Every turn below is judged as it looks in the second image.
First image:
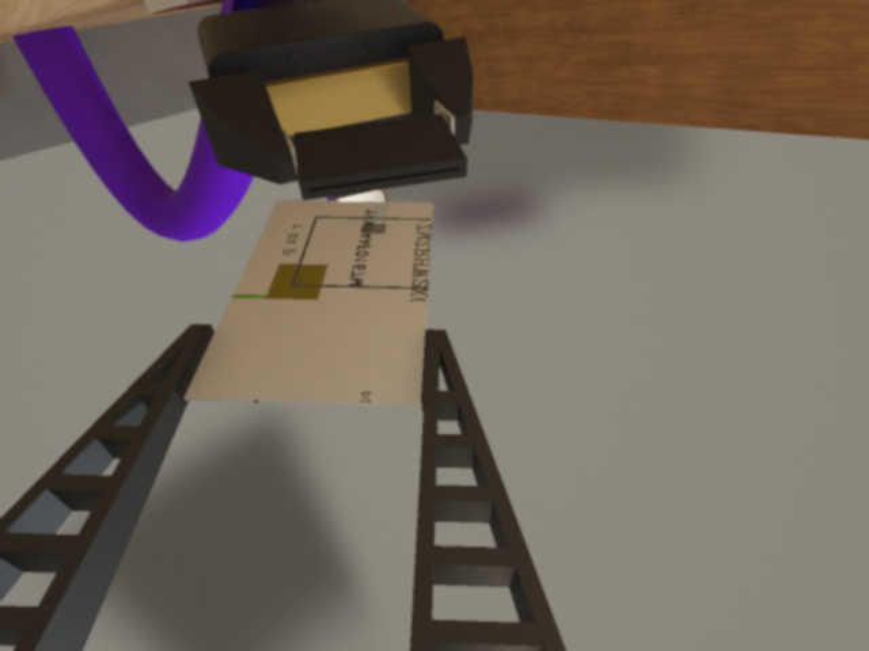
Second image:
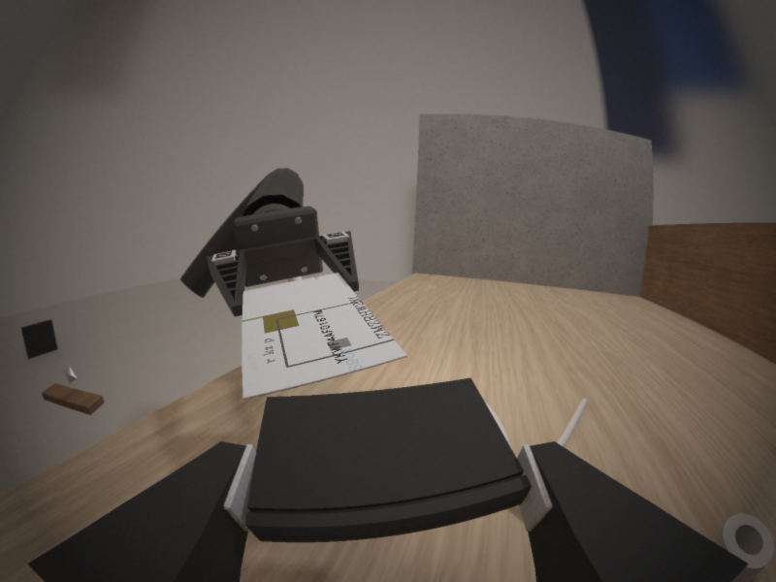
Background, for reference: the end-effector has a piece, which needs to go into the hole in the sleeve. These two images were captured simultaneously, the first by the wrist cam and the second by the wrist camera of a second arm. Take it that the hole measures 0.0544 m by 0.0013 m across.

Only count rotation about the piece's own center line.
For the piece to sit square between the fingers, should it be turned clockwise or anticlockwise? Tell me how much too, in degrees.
0.0°
